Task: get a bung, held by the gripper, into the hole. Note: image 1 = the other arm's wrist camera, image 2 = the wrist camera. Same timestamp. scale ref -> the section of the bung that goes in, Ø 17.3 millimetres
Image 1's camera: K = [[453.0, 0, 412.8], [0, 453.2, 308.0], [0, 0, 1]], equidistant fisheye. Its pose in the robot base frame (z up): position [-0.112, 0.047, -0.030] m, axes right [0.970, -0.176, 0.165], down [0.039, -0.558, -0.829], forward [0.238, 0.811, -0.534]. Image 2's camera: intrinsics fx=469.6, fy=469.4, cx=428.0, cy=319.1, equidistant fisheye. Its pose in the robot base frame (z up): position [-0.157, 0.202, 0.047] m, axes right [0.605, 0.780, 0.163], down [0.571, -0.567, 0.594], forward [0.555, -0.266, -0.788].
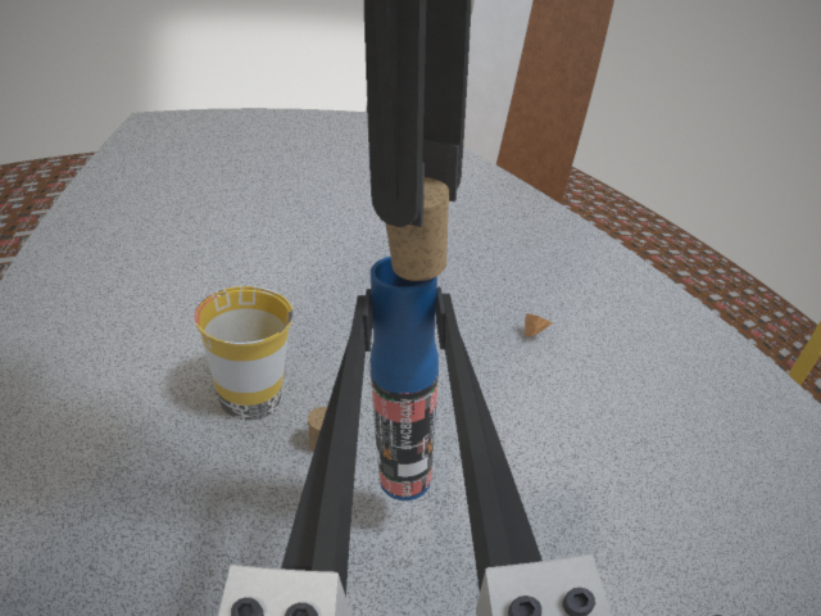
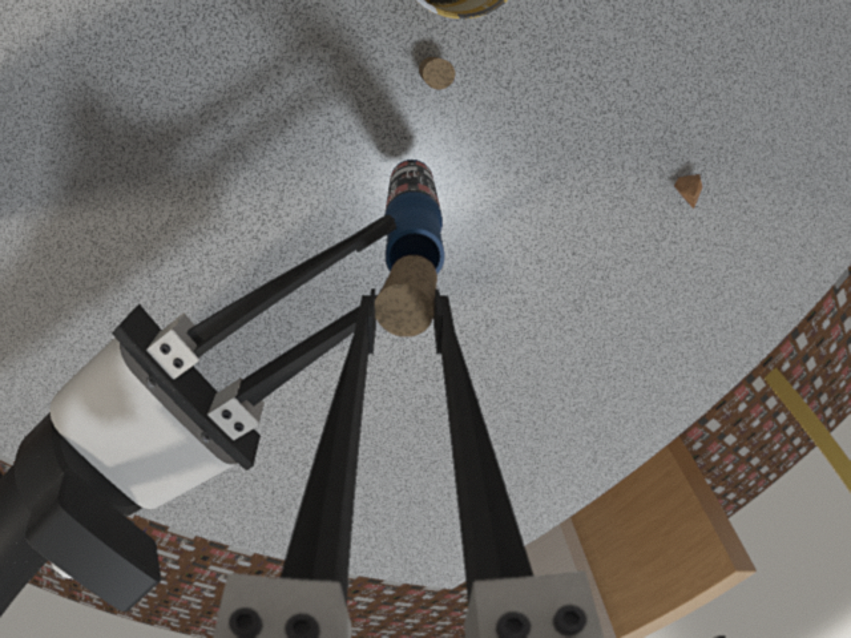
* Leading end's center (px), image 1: (419, 263)
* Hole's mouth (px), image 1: (403, 271)
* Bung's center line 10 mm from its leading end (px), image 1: (417, 235)
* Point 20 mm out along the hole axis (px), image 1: (403, 211)
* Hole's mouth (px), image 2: (414, 257)
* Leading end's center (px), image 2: (413, 277)
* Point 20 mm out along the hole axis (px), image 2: (415, 281)
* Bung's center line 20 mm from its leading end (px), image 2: (405, 305)
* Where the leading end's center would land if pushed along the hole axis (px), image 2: (413, 271)
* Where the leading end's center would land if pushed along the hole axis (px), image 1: (419, 276)

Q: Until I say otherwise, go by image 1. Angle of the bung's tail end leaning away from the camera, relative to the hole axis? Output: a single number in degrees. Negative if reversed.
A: -7

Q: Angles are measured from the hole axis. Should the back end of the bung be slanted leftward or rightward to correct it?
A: It should be slanted rightward.

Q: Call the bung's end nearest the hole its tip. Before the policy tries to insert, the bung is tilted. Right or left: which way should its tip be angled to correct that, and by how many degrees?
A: Left, 4 degrees

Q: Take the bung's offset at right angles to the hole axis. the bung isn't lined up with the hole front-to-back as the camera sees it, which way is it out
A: forward, toward the camera

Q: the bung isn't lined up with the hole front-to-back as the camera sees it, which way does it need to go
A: back, away from the camera

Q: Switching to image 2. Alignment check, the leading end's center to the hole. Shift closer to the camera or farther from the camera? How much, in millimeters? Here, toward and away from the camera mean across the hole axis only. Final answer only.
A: Closer, 5.6 mm

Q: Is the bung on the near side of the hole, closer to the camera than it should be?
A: No
